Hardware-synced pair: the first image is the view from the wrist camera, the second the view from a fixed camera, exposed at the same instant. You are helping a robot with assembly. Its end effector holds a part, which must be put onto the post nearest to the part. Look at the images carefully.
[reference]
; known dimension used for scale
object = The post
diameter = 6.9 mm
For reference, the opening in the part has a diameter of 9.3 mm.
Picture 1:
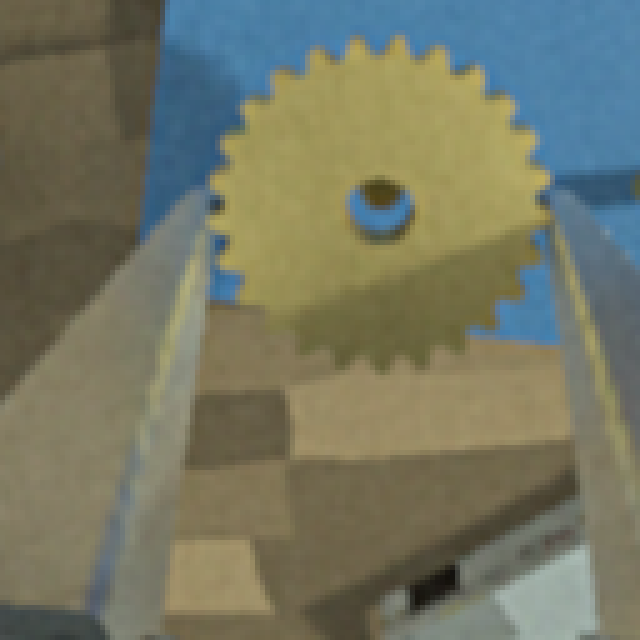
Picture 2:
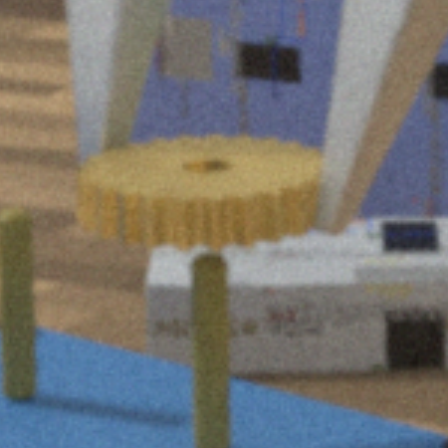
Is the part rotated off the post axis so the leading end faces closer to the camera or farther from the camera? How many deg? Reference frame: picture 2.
0°
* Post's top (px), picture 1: x=381, y=189
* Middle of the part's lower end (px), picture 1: x=379, y=198
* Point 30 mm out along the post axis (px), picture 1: x=380, y=238
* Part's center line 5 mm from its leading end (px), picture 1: x=379, y=205
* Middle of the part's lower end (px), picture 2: x=208, y=214
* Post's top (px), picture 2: x=209, y=255
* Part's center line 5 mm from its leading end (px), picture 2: x=207, y=187
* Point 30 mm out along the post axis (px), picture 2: x=206, y=94
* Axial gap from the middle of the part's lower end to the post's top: 7.9 mm
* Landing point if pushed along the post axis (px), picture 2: x=208, y=256
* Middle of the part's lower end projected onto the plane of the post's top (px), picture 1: x=380, y=186
